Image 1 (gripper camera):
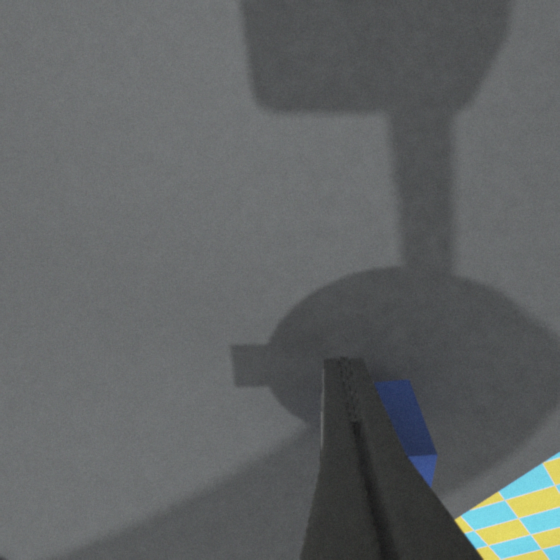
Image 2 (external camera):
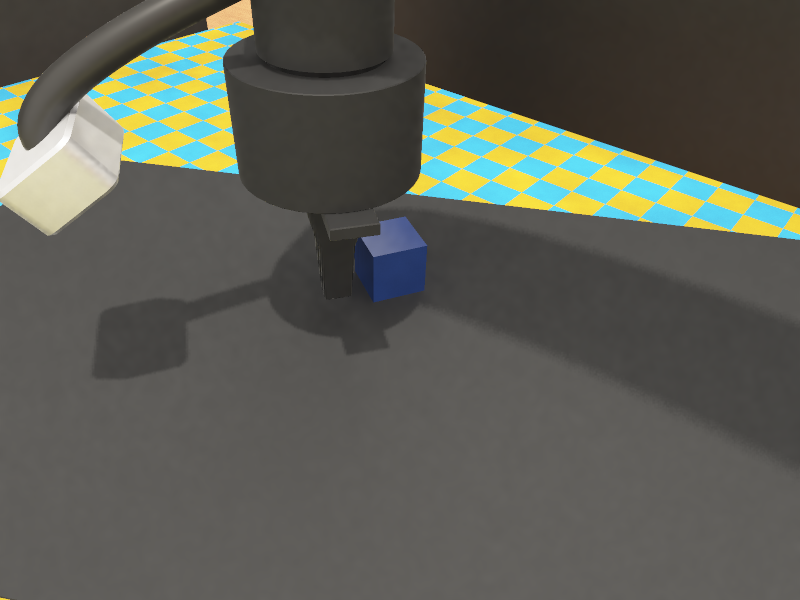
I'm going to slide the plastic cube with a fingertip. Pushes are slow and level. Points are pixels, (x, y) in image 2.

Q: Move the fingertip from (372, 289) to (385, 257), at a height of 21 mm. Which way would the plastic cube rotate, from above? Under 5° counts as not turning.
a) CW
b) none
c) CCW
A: a
